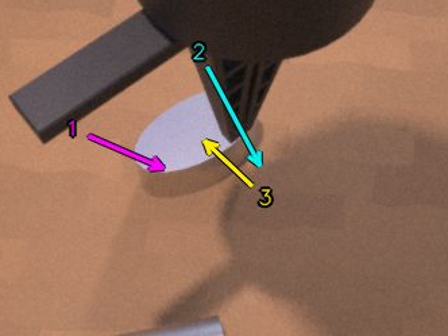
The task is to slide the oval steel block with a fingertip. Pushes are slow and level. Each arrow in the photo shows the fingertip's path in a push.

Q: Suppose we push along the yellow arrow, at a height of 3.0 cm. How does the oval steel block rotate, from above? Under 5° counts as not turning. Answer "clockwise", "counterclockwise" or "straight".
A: straight
